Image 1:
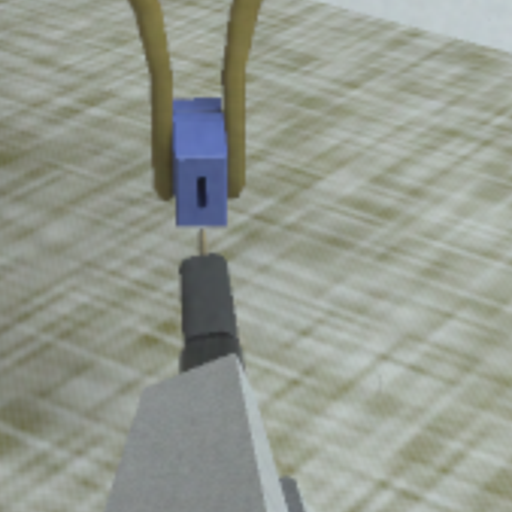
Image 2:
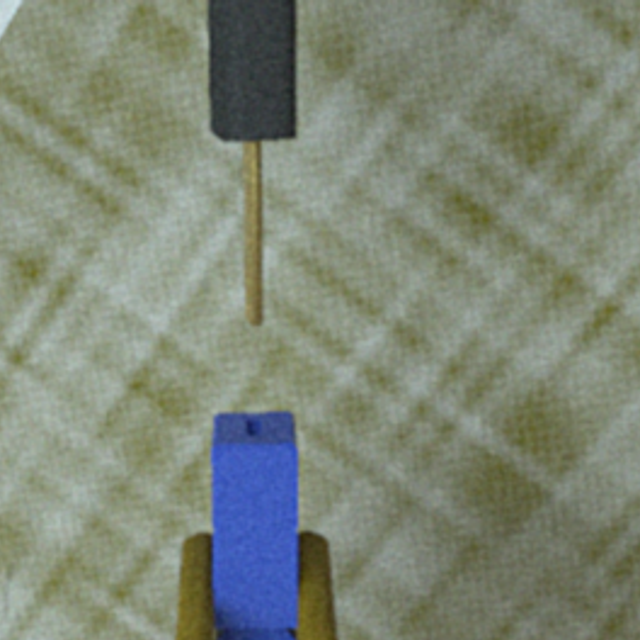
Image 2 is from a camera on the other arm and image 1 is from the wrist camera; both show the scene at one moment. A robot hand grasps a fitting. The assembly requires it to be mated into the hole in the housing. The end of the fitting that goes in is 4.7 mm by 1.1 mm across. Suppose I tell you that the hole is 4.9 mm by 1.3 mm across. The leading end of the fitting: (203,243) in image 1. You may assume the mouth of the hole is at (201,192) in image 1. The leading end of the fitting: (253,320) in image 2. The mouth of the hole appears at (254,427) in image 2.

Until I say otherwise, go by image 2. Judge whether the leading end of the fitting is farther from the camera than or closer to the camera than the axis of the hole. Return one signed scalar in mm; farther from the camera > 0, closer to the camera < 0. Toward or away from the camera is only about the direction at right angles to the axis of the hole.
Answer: +4

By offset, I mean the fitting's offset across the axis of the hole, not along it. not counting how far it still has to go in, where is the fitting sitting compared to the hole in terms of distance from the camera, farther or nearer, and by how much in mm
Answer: farther, 4 mm
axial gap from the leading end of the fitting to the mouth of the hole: 8 mm

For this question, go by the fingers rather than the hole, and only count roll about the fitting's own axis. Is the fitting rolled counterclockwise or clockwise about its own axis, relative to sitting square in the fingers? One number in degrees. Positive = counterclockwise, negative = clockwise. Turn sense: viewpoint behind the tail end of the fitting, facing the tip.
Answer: -14.4
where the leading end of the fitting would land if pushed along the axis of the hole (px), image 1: (201,218)
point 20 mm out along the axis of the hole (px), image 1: (207,255)
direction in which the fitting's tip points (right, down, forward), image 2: [0.05, 0.92, 0.38]

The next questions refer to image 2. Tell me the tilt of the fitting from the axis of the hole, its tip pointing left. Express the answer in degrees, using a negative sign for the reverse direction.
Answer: 0.0

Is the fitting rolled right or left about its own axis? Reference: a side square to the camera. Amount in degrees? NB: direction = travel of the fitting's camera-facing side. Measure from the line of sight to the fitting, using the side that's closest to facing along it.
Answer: right, 8.2°

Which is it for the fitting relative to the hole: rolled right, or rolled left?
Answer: right
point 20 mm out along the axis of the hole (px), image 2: (252,187)
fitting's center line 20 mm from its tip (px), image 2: (251,75)
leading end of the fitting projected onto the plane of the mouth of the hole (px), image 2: (254,415)
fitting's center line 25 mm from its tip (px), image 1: (211,331)
